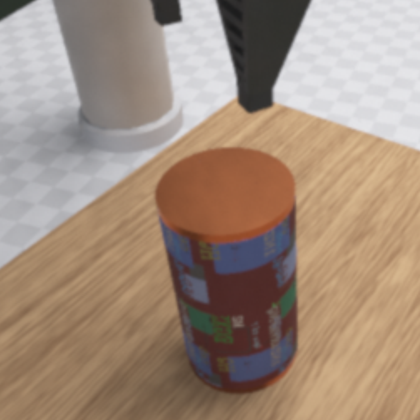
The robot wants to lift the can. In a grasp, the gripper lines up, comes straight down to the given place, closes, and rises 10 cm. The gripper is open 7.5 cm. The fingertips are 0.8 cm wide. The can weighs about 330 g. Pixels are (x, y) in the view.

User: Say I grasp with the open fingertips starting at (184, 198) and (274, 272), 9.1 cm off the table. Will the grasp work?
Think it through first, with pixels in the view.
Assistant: Way in: clear.
The fingers overlap it by 3.1 cm from their tips.
Width at the pads: 6.5 cm
Once gripped, the pads press on it head-on.
Weight: about 330 g
Center of mass: (235, 275), 0.3 cm horizontally from the middle of where it's gripped
The pads can hold that.
Answer: Yes.
